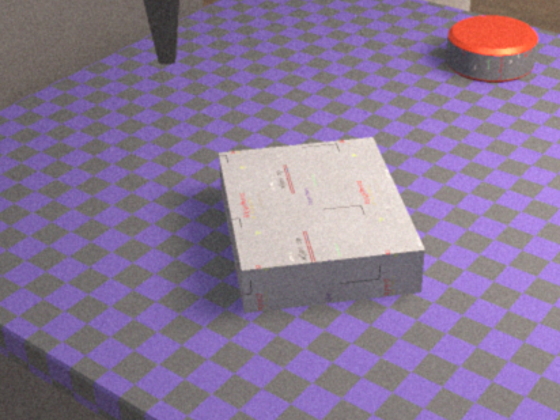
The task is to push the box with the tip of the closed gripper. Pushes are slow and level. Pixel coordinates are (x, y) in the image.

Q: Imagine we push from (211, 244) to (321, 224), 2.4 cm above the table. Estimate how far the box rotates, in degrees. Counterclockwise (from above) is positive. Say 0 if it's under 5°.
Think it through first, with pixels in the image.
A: In the image, it goes mostly right.
The center of mass is at (313, 218). Projected to the push's height, it's at (313, 212).
The push's line passes below the center of mass.
Pushing right, below the center of mass, turns it counterclockwise.
Answer: 12
